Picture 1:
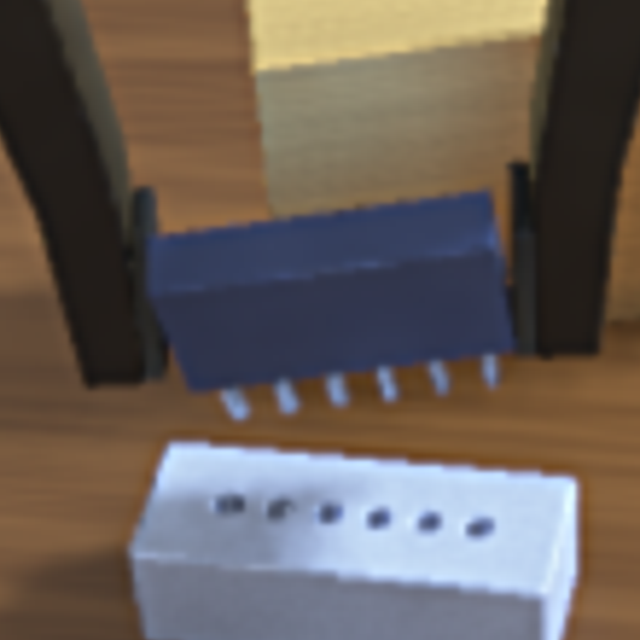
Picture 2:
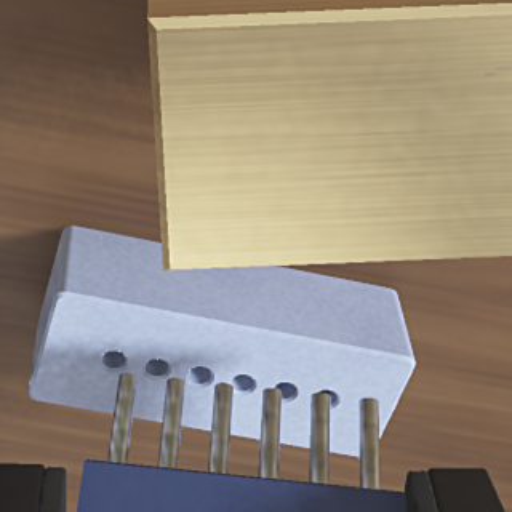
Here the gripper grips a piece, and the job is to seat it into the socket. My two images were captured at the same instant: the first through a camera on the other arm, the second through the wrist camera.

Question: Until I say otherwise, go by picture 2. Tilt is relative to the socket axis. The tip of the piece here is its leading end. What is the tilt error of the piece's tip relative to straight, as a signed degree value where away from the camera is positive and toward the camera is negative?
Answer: -22°
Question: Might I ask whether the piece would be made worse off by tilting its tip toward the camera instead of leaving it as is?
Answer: Yes
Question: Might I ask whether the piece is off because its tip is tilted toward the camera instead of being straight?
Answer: Yes
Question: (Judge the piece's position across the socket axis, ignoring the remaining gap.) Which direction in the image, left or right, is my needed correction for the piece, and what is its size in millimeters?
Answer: Left, 2.9 mm
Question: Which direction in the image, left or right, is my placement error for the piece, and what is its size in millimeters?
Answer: Right, 2.9 mm
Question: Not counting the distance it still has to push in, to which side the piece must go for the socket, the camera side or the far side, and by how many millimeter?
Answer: To the far side, 7.5 mm.
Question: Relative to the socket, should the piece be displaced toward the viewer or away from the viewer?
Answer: Away from the viewer
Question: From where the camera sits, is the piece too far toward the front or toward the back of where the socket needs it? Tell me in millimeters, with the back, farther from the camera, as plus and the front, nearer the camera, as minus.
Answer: -7.5 mm
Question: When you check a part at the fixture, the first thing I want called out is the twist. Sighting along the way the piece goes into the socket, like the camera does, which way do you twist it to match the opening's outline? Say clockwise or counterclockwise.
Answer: clockwise
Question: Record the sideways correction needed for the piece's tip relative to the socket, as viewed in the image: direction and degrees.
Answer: Left, 8°
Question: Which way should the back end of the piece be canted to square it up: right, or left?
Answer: It should be canted right.
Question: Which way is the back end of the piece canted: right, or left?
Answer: It's canted left.
